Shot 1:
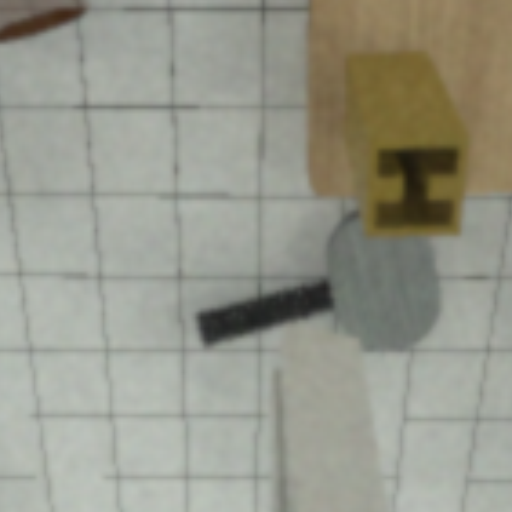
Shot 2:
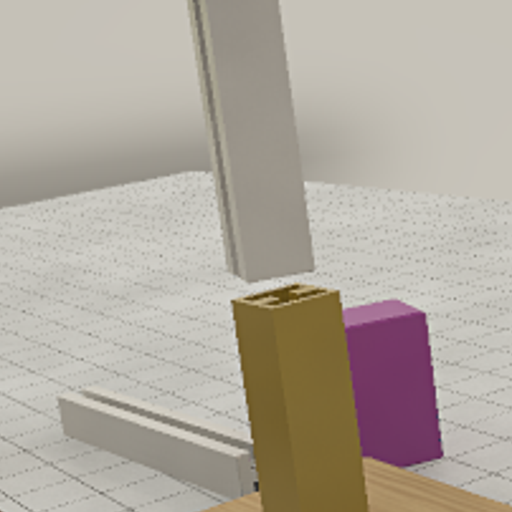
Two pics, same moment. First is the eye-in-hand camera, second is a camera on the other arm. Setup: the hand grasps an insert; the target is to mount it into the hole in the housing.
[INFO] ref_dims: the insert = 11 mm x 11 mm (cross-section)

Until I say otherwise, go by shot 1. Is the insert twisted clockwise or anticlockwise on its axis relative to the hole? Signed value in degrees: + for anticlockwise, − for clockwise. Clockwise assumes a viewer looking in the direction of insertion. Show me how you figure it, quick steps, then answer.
Across its leading end, its midline runs from (276, 355) to (348, 370)
Matched to the hole, that would run from (275, 364) to (350, 362)
So it's rolled about 14° clockwise
Answer: -14

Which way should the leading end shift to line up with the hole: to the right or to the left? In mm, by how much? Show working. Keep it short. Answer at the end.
Leading end at (312, 363), hole at (416, 188)
Gap along the axis ≈ 9.5 mm
Pushed straight in, it lands at (310, 334)
Its miss has a component of 131.8 px to the left
Scale that way ≈ 6.82 px/mm
Offset = 131.8 / 6.82 = 19.3 mm
Answer: Right, 19.3 mm

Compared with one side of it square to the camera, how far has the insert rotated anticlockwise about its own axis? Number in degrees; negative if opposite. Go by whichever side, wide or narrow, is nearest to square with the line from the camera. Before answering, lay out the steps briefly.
Across its leading end, its midline runs from (276, 355) to (348, 370)
Square to the camera, that would run from (276, 367) to (350, 359)
So it's rolled about 20° clockwise
Answer: -20

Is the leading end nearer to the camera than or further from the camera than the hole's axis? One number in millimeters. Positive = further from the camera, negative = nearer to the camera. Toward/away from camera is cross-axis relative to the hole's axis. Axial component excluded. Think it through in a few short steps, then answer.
Shot 1: leading end at (312, 363), hole at (416, 188)
Shot 2: leading end at (271, 272), hole at (284, 295)
Let g be the gap along the axis, d the offset away from shot 1's camera, and s the offset to the right in shot 1
s ≈ -19.3 mm
In shot 1 it looks 17.2 mm out along the axis: 0.35 g + 0.92 d + 0.16 s = 17.2
In shot 2 it looks 3.8 mm out along the axis: 0.98 g - 0.15 d + 0.14 s = 3.8
Solving: g = 9.5 mm, d = 18.5 mm
Answer: 18.5
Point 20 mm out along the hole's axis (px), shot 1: (434, 242)
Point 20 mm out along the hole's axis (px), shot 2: (268, 183)
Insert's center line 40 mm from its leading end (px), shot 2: (234, 14)
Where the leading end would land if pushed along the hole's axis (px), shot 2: (279, 330)

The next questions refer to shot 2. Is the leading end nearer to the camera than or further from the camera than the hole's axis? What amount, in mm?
Nearer, 26.5 mm

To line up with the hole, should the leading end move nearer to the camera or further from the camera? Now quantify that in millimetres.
Further, 26.5 mm

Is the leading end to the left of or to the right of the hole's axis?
Left
